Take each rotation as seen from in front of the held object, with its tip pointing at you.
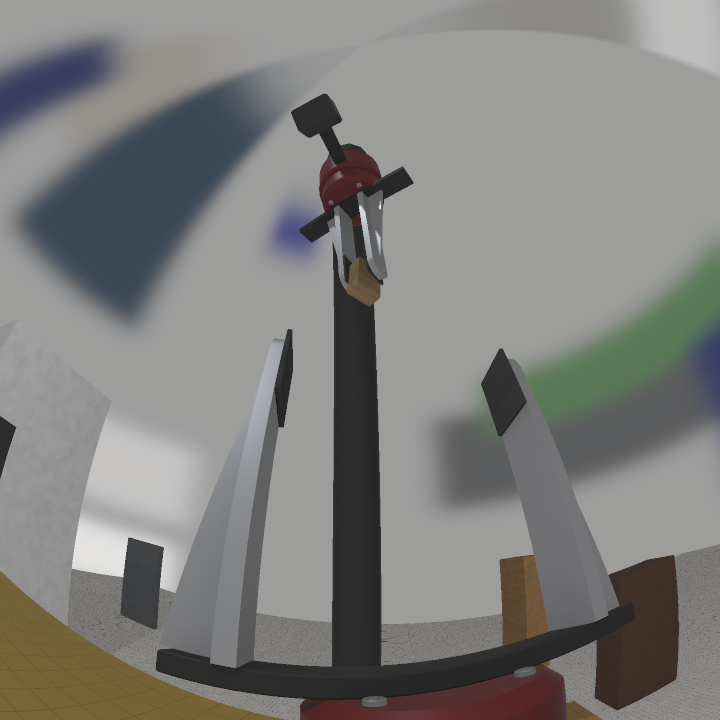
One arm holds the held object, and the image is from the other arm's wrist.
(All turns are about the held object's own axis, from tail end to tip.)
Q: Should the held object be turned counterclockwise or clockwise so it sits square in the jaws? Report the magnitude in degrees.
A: Clockwise, 18 degrees
